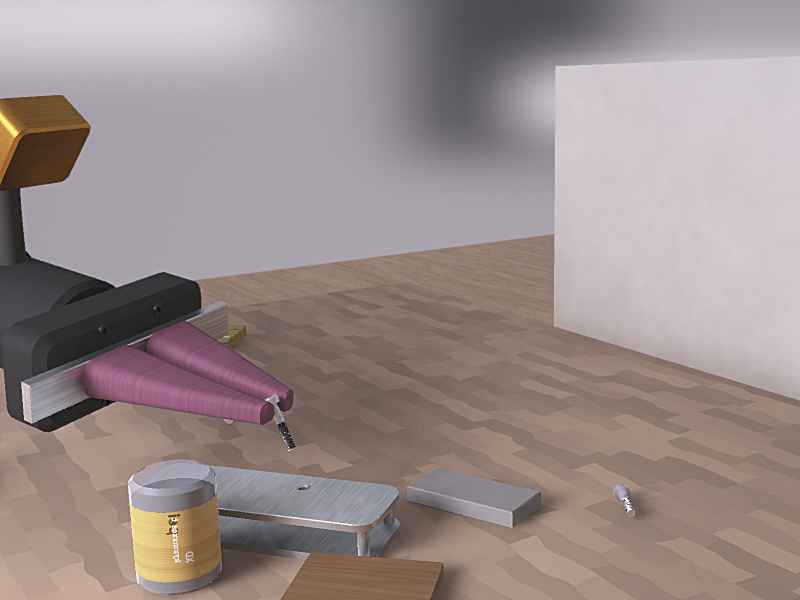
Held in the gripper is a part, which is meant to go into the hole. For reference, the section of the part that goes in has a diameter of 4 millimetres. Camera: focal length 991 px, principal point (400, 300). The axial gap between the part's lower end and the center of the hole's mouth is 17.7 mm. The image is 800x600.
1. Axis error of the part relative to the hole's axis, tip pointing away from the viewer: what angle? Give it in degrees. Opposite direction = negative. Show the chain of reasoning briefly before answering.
If it were straight, the part would be seen about 69° from end-on
It's seen about 82° from end-on
Its tail end leans 82 - 69 = 13° away from the viewer, so its tip points toward the viewer
So: -13
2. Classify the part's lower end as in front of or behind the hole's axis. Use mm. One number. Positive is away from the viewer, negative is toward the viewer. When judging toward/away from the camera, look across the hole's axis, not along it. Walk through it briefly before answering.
Tip at (292, 448), hole at (303, 487)
Gap along the axis ≈ 17.7 mm
Pushed straight in, it lands at (294, 487)
Its miss has a component of 0.8 px away from the viewer
Scale that way ≈ 0.91 px/mm
Offset = 0.8 / 0.91 = 0.9 mm
So: 0.9
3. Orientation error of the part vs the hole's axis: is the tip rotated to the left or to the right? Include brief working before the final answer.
Tip at (292, 448)
20 mm back along its center line: (273, 406)
If it were straight, that would be at (290, 404)
The difference has a component of 16.8 px to the left
At about 2.34 px/mm, that's 16.8 / 2.34 = 7.2 mm
Its tail end leans asin(7.2 / 20) = 21° that way, so its tip points to the right
So: right
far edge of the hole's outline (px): (302, 485)
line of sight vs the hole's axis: 67 degrees
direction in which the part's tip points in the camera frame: [0.40, 0.91, 0.05]
